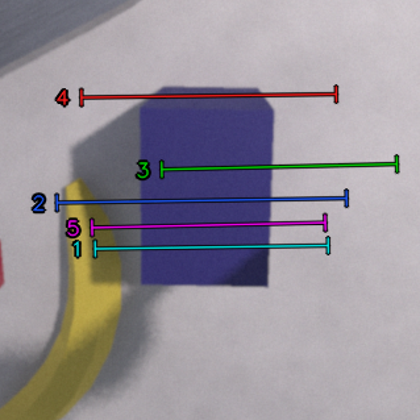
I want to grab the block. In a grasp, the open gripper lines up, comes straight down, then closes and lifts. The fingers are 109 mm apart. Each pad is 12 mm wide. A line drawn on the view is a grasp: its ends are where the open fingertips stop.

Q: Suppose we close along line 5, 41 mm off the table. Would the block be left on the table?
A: No.
